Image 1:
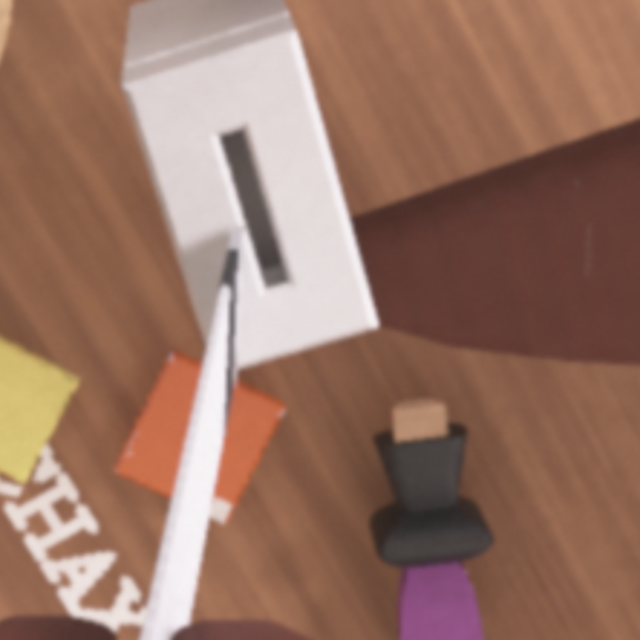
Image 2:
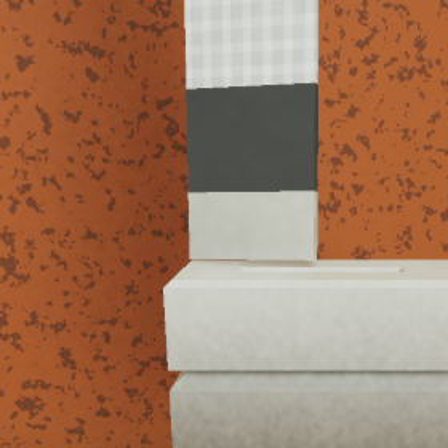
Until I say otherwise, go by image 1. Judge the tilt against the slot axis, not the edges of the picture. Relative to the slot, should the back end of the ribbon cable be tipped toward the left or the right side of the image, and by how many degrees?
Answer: Toward the right side, 6 degrees
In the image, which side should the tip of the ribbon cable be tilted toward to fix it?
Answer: Left
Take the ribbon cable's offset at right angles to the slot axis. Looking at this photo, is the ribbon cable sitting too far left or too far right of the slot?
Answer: It's sitting too far left.
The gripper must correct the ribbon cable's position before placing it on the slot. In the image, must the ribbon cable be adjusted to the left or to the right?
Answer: To the right
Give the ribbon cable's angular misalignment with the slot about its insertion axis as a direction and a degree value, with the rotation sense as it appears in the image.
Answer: clockwise 19 deg
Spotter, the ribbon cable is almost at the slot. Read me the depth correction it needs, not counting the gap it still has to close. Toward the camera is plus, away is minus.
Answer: +5 mm
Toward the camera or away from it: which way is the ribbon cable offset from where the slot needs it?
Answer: Away
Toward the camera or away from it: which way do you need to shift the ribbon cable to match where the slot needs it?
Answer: Toward
